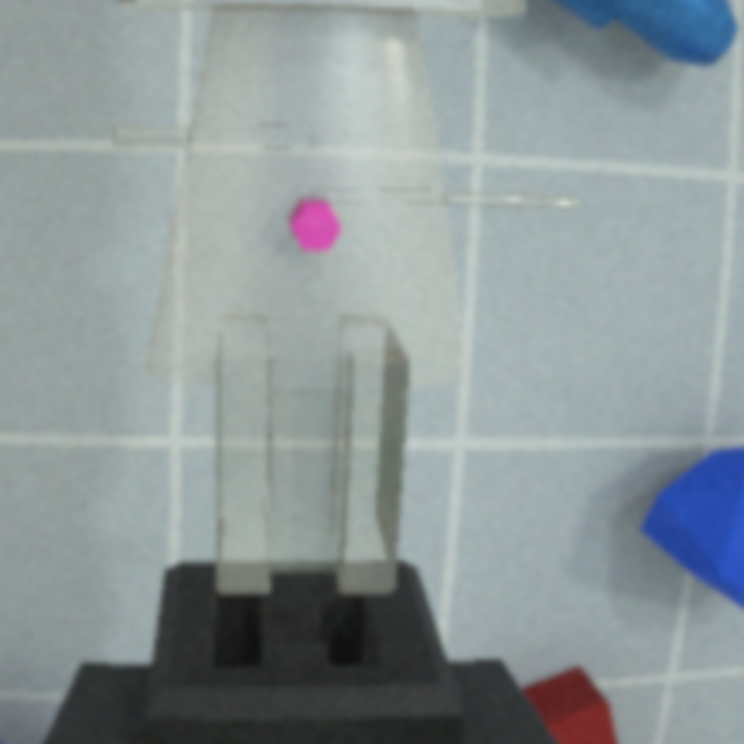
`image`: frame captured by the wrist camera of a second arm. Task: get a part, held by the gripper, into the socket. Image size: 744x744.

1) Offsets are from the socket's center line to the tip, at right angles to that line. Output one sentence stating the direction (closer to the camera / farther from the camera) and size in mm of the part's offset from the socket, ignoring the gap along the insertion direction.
The part is 2 mm closer to the camera.
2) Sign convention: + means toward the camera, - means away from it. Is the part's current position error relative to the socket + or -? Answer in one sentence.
The error is +.
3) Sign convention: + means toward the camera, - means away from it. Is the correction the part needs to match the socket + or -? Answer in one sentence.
The correction is -.
